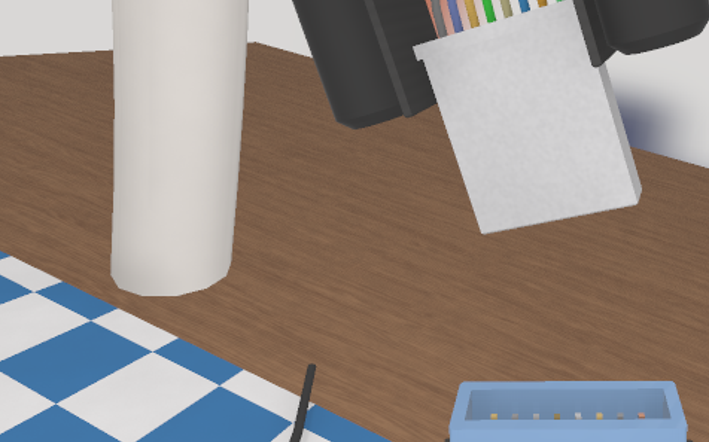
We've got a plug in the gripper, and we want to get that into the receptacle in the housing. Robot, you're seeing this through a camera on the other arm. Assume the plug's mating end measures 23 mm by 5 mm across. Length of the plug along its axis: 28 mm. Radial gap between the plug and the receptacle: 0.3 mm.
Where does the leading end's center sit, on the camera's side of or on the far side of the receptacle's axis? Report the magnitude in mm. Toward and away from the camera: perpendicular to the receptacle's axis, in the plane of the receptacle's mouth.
17 mm to the far side
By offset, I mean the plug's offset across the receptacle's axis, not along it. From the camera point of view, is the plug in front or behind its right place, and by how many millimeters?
Behind, 17 mm
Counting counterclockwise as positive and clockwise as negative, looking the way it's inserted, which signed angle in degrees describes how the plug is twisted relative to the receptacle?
-15°
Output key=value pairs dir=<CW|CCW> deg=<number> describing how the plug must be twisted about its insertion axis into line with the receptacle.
dir=CCW deg=15
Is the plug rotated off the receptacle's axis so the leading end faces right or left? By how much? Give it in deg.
16 degrees right
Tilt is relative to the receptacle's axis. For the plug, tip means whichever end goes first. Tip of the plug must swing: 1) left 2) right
1
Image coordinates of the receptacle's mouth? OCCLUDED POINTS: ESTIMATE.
[567, 403]
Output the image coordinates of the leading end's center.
[561, 213]
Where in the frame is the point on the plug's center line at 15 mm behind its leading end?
[529, 113]
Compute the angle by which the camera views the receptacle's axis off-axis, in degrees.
54
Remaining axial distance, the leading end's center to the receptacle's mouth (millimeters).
17 mm
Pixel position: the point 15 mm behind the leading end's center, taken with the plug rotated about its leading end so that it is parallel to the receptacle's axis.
[560, 108]
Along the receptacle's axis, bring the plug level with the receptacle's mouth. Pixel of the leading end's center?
[562, 329]
